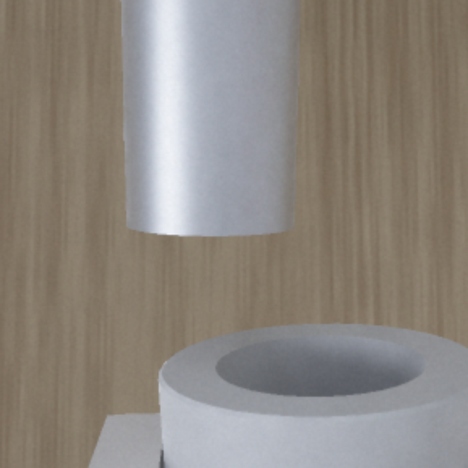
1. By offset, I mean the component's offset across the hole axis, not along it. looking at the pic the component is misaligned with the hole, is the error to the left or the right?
to the left
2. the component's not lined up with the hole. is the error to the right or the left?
to the left
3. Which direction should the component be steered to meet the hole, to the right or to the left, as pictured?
It should be steered to the right.
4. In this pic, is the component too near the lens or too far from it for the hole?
Too far
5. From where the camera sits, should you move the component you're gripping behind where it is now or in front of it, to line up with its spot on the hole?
In front
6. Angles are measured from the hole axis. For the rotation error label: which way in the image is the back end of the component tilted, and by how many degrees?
Right, 3°
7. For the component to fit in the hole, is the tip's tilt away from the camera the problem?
No
